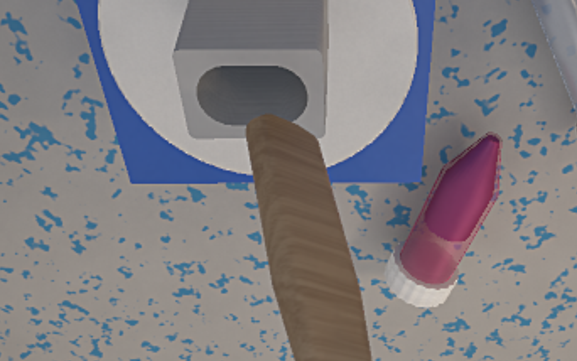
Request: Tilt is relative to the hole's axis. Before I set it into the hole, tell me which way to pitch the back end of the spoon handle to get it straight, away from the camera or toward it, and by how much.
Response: Away from the camera by 3°
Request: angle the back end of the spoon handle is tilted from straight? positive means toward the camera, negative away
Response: +3°
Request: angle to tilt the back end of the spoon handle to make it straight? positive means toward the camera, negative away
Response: -3°
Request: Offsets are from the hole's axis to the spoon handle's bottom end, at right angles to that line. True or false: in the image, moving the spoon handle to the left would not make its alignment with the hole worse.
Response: True
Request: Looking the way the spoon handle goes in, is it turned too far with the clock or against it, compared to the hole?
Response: With it
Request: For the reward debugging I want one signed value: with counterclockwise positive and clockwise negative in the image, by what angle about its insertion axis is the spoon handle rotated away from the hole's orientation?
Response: -32°
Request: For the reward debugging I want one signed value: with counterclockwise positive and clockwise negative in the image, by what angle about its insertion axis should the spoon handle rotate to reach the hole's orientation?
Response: 32°
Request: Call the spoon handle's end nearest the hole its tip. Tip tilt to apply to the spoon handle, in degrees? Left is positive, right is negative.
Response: -11°
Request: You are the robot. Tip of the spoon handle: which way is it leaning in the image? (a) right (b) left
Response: b
